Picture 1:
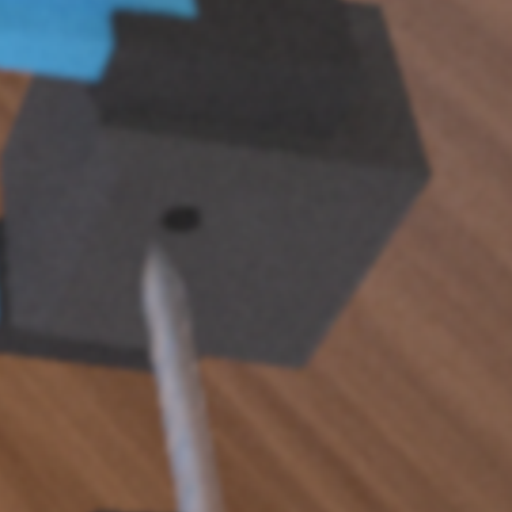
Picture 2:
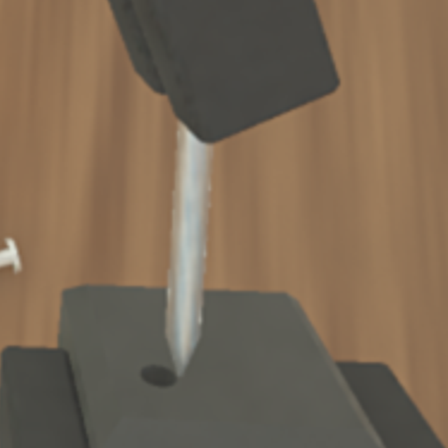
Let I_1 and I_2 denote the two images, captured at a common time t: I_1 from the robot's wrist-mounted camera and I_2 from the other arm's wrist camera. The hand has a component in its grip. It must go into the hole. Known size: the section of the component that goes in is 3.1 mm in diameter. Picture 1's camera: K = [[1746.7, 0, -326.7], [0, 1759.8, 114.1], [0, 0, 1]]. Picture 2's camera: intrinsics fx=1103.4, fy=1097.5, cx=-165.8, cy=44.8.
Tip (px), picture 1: x=154, y=243
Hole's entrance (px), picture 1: x=181, y=219
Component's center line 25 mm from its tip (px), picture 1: x=198, y=494
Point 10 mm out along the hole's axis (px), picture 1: x=197, y=315
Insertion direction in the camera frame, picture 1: [0.08, -0.72, 0.69]
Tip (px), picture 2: x=179, y=374
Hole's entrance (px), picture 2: x=158, y=375
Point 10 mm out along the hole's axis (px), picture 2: x=169, y=289
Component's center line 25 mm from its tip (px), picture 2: x=195, y=141
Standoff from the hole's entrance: 1.7 mm
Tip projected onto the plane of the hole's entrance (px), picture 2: x=177, y=389
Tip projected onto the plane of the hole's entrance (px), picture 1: x=152, y=227
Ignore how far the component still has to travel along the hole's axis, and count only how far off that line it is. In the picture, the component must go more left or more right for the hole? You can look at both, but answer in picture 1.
More right
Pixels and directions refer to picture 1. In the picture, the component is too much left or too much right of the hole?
Too much left
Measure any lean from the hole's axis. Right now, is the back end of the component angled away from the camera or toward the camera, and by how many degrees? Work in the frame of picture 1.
Toward the camera, 3 degrees
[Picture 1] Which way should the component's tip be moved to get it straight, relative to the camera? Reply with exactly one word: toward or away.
toward
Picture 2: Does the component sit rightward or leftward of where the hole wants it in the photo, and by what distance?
Rightward, 2.0 mm
